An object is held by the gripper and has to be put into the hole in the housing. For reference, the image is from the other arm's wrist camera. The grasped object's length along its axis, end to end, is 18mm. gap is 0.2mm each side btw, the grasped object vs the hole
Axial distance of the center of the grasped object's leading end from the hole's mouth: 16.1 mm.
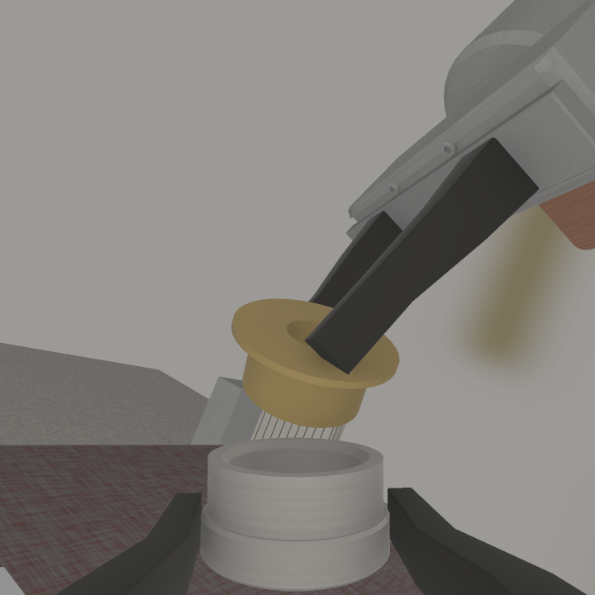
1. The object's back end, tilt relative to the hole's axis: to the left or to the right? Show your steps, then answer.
Leading end at (301, 389)
10 mm back along its center line: (309, 360)
If it were straight, that would be at (301, 355)
The difference has a component of 7.9 px to the right
At about 3.47 px/mm, that's 7.9 / 3.47 = 2.3 mm
Its back end leans asin(2.3 / 10) = 13° that way, so its leading end points to the left
Final answer: Right
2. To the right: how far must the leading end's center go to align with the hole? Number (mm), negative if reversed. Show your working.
Leading end at (301, 389), hole at (295, 454)
Gap along the axis ≈ 16.1 mm
Pushed straight in, it lands at (301, 446)
Its miss has a component of 5.5 px to the right
Scale that way ≈ 3.59 px/mm
Offset = 5.5 / 3.59 = 1.5 mm
Final answer: -1.5
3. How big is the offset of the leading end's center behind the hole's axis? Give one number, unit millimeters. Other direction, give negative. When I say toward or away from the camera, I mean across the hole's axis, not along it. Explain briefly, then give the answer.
Leading end at (301, 389), hole at (295, 454)
Gap along the axis ≈ 16.1 mm
Pushed straight in, it lands at (301, 446)
Its miss has a component of 7.7 px away from the viewer
Scale that way ≈ 0.77 px/mm
Offset = 7.7 / 0.77 = 10.0 mm
Final answer: 10.0
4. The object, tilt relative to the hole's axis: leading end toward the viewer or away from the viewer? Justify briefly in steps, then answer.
If it were straight, the object would be seen about 85° from end-on
It's seen about 59° from end-on
Its back end leans 85 - 59 = 26° toward the viewer, so its leading end points away from the viewer
Final answer: Away
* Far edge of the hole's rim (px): (296, 441)
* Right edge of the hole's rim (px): (361, 454)
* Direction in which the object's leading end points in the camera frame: [-0.23, 0.91, 0.35]
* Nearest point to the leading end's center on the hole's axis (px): (296, 393)
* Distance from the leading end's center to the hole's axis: 10.2 mm
